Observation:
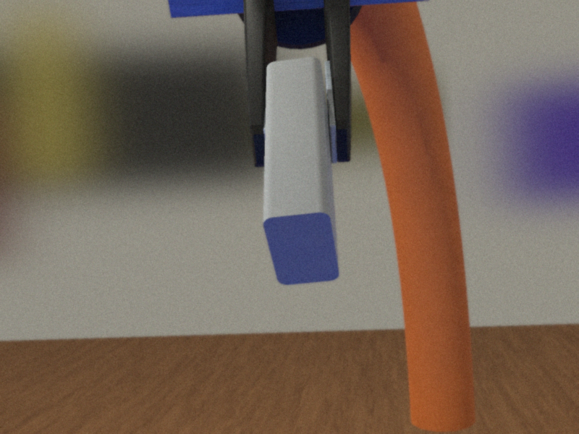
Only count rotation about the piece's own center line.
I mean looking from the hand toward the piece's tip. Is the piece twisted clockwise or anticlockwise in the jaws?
Clockwise

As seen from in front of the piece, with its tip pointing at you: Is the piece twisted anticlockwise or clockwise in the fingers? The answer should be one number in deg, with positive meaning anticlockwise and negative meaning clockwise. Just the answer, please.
4

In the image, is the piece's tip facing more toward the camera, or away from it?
Toward
